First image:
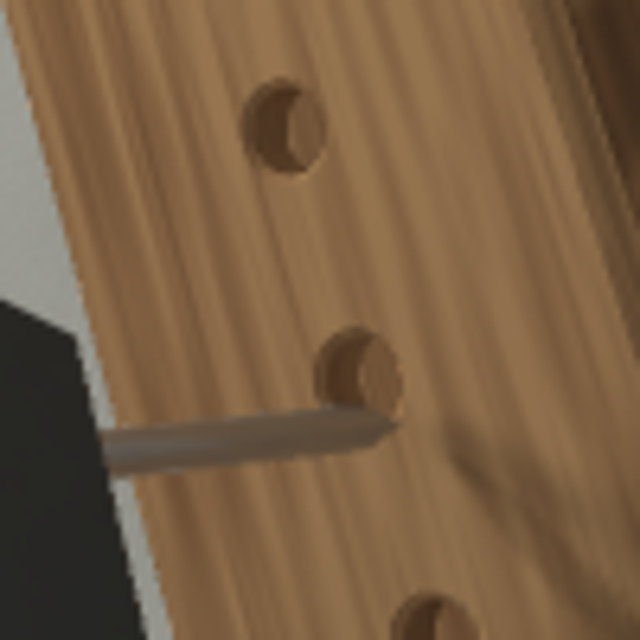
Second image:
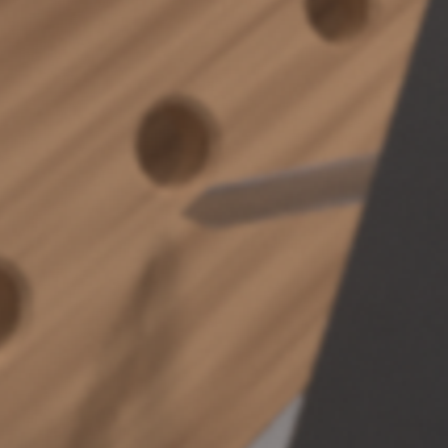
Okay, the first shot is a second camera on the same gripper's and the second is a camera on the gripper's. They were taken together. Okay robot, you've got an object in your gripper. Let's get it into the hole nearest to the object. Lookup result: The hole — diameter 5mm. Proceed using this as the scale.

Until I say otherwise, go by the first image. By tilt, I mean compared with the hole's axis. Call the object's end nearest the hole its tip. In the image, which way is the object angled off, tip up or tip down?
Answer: Tip down
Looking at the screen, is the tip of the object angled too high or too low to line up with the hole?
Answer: Too low
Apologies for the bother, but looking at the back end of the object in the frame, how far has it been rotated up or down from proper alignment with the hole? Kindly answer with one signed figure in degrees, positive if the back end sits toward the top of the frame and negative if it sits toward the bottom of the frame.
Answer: +2°
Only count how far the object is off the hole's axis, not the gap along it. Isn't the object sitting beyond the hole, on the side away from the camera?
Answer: No
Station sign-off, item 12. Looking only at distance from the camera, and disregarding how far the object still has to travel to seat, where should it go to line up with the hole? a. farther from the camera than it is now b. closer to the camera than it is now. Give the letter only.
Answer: a
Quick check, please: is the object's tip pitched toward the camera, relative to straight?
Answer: Yes
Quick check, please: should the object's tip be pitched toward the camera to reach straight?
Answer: No
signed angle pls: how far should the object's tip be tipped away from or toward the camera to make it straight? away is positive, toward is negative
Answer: +2°
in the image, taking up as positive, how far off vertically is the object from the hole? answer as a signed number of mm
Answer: -2 mm
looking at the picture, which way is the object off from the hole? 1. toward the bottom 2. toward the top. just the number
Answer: 1
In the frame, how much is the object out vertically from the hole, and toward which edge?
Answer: 2 mm, toward the bottom edge
